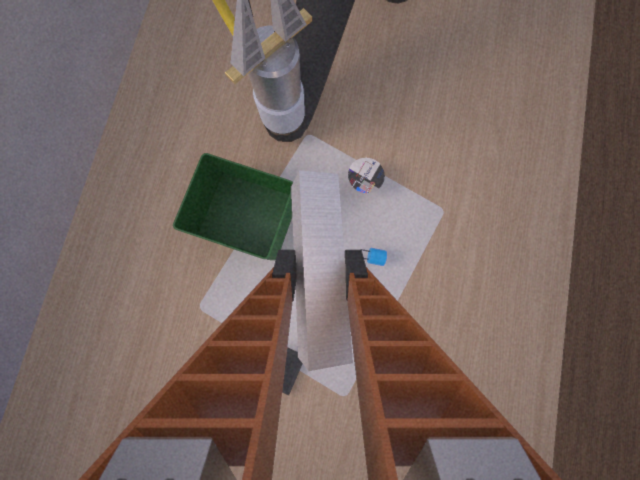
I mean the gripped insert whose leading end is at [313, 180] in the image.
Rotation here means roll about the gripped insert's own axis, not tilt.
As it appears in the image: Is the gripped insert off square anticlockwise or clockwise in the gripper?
clockwise

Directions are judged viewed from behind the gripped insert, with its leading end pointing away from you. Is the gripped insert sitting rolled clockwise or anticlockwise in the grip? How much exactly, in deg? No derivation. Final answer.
18° clockwise

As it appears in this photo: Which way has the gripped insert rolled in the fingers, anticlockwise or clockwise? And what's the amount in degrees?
18° clockwise

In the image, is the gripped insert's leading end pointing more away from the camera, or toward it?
away
